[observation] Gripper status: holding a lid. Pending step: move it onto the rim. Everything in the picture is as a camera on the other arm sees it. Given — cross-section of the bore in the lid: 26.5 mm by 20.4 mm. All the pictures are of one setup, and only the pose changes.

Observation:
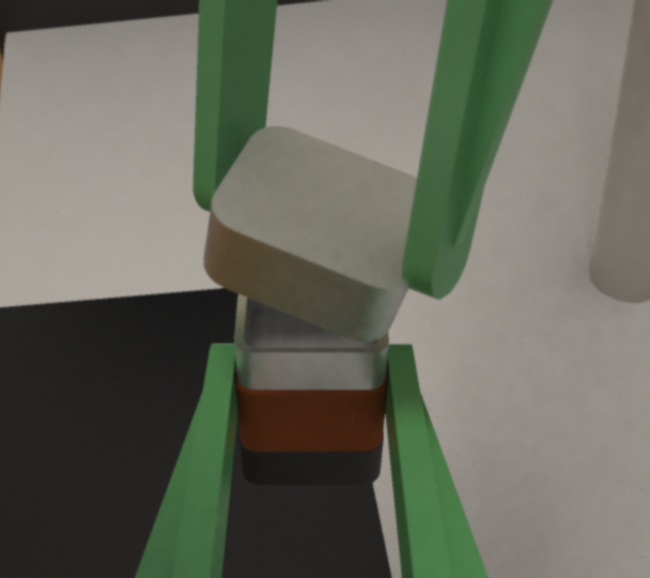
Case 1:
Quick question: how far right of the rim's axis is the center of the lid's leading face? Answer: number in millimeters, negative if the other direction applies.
0

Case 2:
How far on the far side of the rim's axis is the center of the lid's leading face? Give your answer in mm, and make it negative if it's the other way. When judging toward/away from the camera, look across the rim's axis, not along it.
-2
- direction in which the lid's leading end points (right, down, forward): [-0.20, 0.61, 0.76]

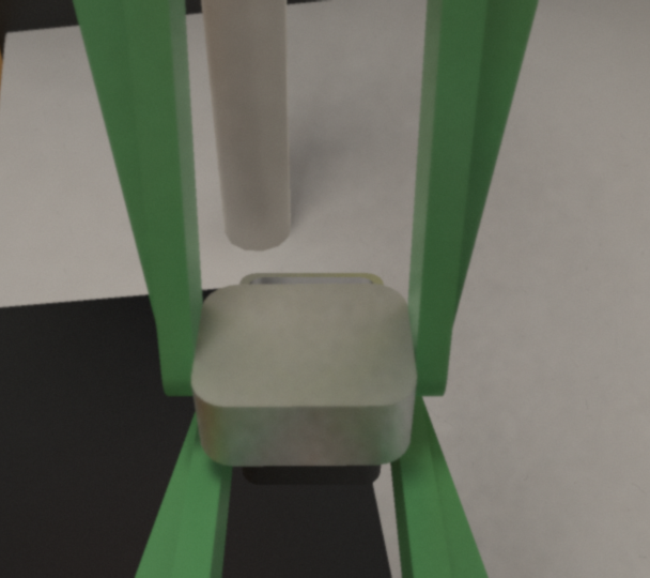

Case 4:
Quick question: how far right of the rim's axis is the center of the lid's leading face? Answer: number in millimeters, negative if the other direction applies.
-1

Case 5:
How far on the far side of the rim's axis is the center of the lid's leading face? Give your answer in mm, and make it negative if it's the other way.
-20
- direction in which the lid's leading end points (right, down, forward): [0.01, 0.75, 0.66]

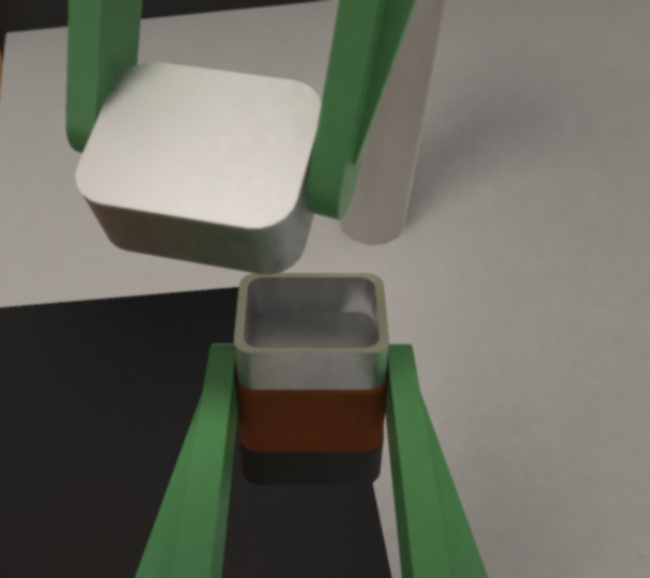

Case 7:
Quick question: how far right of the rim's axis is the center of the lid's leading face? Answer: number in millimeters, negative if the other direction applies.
-14
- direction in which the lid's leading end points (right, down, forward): [0.07, 0.45, 0.89]

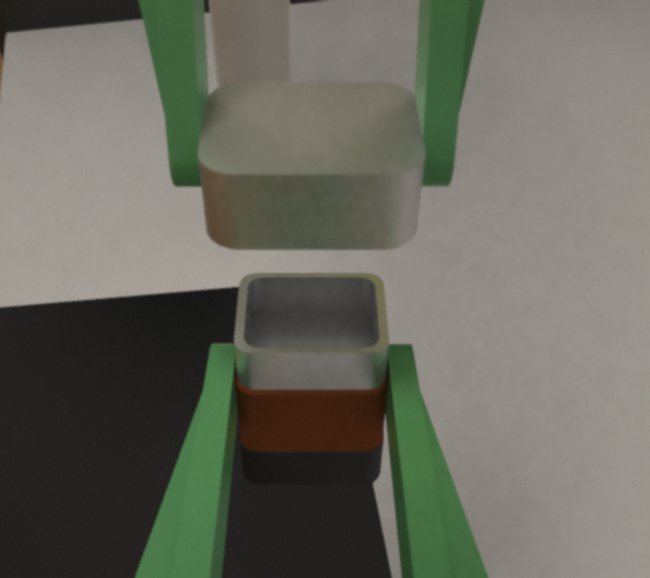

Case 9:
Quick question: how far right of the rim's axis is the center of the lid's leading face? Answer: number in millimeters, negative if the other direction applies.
0

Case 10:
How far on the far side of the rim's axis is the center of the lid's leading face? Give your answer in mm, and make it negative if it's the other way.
0
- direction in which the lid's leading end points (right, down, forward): [0.00, 0.73, 0.68]

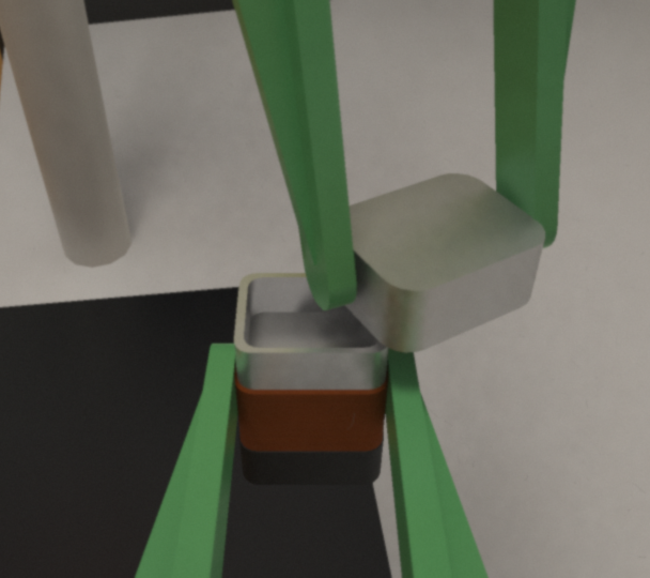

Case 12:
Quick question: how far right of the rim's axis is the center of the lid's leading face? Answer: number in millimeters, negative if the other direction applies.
20

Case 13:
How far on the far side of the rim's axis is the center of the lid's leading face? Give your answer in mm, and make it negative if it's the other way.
6
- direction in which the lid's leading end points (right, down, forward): [-0.01, 0.77, 0.64]

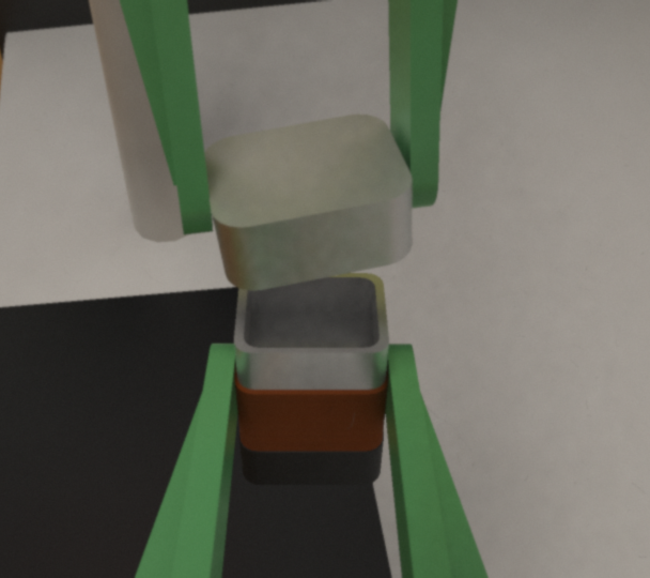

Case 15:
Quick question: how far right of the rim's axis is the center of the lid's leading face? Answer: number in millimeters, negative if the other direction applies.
0

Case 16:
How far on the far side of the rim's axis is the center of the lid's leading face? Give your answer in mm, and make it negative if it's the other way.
7
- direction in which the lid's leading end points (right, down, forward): [0.09, 0.72, 0.69]

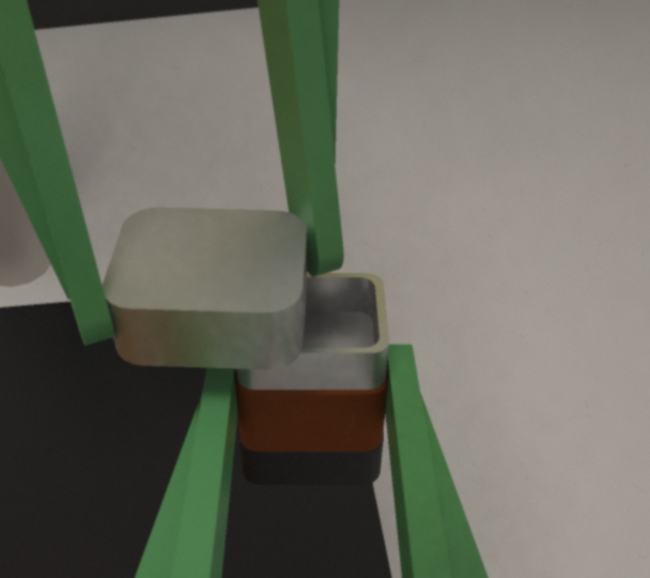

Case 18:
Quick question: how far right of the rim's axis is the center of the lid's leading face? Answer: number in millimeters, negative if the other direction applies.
-16

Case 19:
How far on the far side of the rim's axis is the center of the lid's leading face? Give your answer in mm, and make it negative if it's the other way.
0
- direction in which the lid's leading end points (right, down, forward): [0.00, 0.73, 0.69]

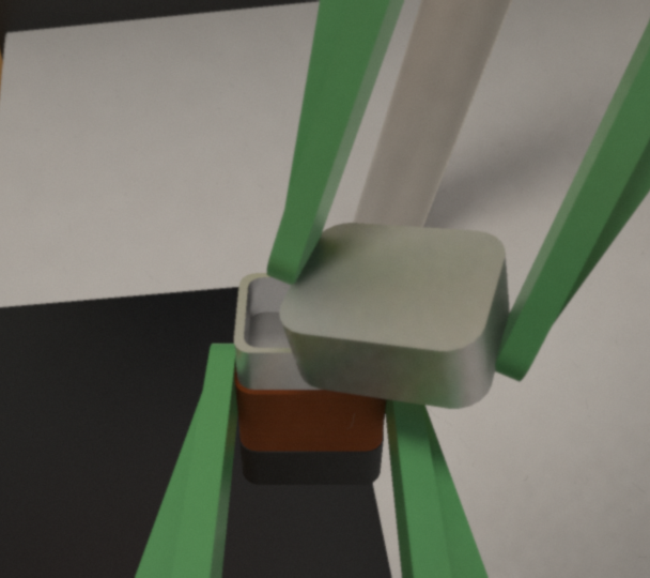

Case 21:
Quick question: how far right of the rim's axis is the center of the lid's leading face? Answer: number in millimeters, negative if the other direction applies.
15

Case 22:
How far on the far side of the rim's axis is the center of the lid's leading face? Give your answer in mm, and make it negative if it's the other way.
-9
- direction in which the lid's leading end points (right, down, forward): [0.22, 0.71, 0.67]
